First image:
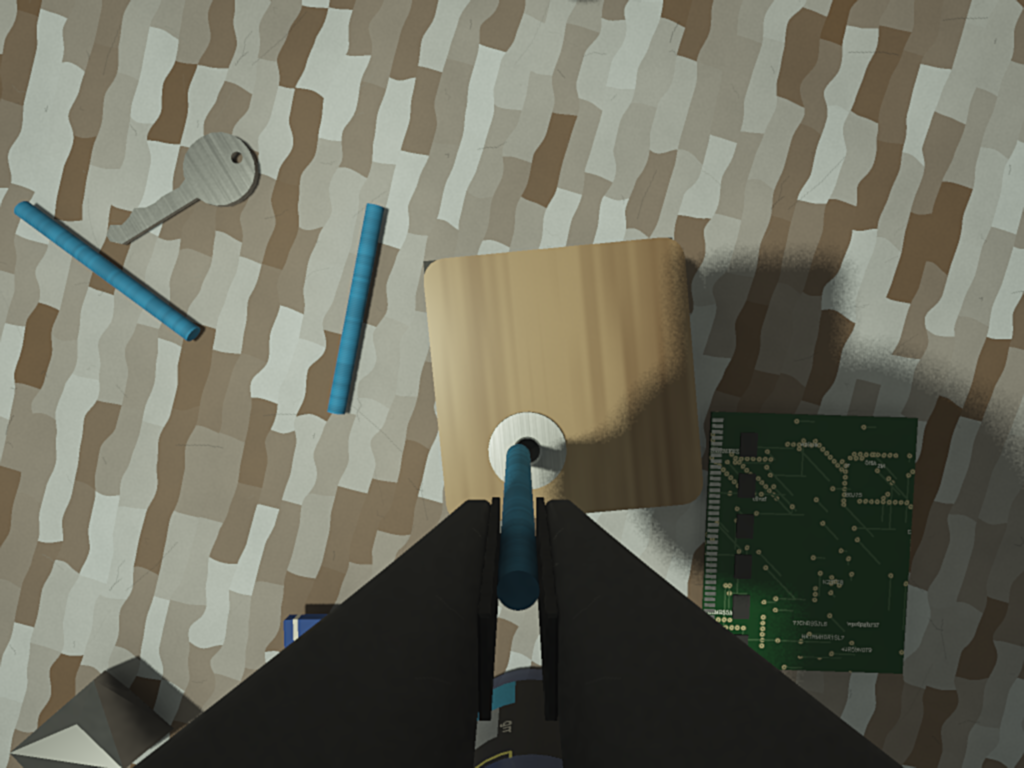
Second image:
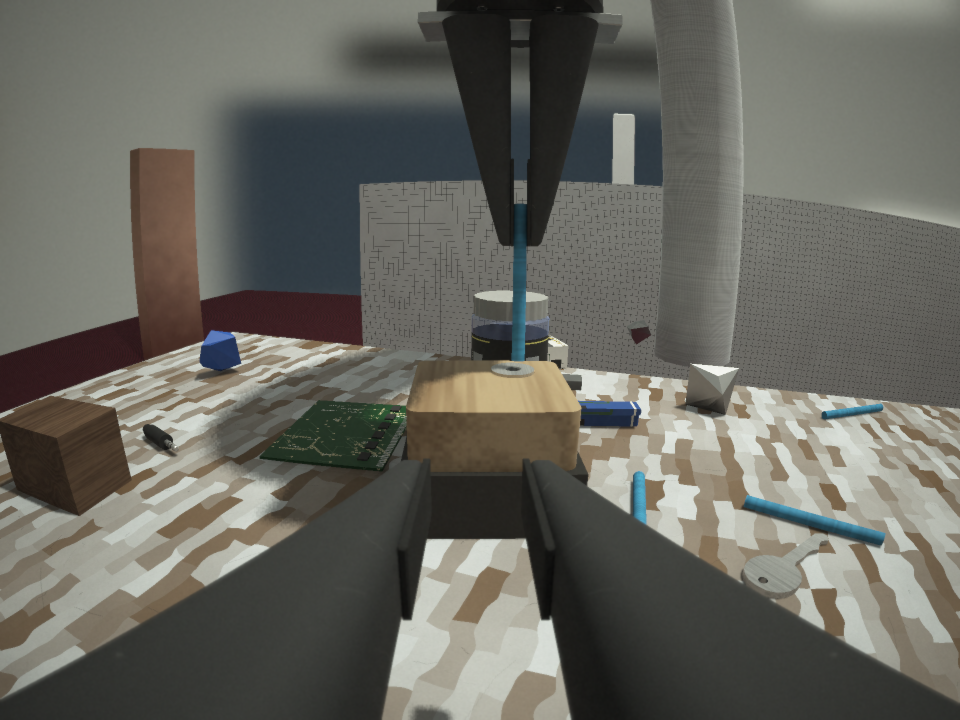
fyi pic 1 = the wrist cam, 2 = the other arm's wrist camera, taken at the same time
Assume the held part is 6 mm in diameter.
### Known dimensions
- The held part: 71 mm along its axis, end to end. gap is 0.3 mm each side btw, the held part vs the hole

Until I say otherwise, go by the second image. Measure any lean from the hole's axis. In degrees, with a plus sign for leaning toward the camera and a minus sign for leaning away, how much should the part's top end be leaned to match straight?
+5°

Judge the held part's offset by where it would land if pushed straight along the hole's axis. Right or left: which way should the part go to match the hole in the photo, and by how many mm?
Left, 2.4 mm

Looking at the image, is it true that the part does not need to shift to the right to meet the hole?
Yes

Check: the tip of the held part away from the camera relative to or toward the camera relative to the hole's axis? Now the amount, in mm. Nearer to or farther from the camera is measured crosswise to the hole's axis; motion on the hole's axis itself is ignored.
0.5 mm away

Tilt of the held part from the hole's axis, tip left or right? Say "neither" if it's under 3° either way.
neither
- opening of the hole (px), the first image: (527, 451)
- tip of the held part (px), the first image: (518, 455)
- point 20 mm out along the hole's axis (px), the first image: (527, 466)
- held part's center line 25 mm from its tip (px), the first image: (518, 487)
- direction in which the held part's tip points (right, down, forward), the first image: [0.00, -0.14, 0.99]
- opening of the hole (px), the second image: (512, 368)
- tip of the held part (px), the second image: (518, 360)
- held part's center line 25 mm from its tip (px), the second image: (519, 306)
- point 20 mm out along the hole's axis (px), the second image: (514, 326)
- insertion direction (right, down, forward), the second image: [-0.01, 0.96, 0.27]
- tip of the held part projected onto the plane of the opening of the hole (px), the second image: (517, 368)
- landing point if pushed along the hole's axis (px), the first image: (518, 453)

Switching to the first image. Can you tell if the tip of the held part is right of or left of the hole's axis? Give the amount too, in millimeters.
2.4 mm left

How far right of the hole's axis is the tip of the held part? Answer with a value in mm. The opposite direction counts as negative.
-2.4
